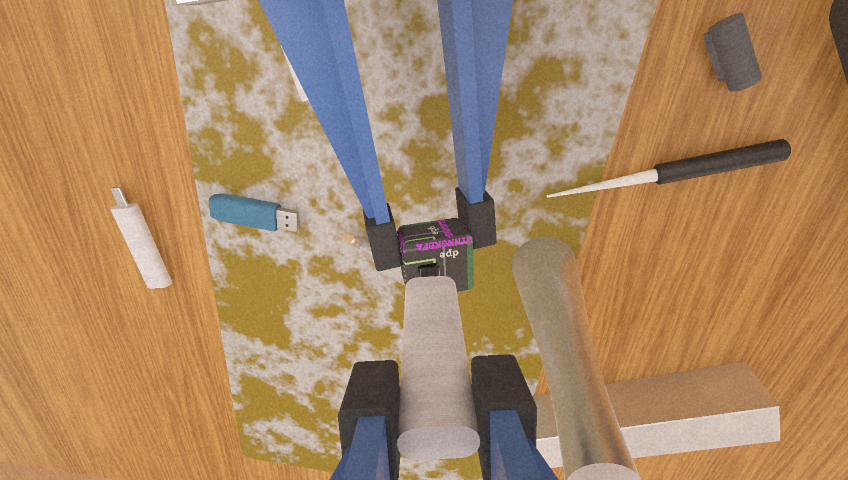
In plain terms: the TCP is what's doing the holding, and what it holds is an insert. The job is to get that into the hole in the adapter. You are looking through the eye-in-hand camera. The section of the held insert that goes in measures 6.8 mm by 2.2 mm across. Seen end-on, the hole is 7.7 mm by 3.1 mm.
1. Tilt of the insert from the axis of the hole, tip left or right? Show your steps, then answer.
Tip at (429, 270)
50 mm back along its center line: (435, 374)
If it were straight, that would be at (472, 373)
The difference has a component of 34.8 px left
At about 4.25 px/mm, that's 34.8 / 4.25 = 8.2 mm
Its tail end leans asin(8.2 / 50) = 9° that way, so its tip points right
=> Right

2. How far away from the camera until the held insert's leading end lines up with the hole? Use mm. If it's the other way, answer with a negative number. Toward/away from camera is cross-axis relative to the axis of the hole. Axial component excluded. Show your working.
Tip at (429, 270), hole at (428, 268)
Gap along the axis ≈ 3.5 mm
Pushed straight in, it lands at (427, 265)
Its miss has a component of 3.0 px toward the camera
Scale that way ≈ 2.44 px/mm
Offset = 3.0 / 2.44 = 1.2 mm
=> 1.2

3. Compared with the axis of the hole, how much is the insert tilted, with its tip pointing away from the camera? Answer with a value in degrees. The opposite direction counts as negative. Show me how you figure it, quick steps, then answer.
Tip at (429, 270)
50 mm back along its center line: (435, 374)
If it were straight, that would be at (472, 373)
The difference has a component of 11.3 px toward the camera
At about 3.12 px/mm, that's 11.3 / 3.12 = 3.6 mm
Its tail end leans asin(3.6 / 50) = 4° that way, so its tip points away from the camera
=> 4

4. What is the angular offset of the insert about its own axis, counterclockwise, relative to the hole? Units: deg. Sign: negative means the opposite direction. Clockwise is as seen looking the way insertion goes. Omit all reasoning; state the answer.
-1

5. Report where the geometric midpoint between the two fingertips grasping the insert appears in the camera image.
(436, 393)

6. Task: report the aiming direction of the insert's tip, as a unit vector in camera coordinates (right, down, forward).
[-0.01, -0.42, 0.91]

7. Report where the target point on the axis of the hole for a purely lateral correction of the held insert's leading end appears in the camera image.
(430, 273)
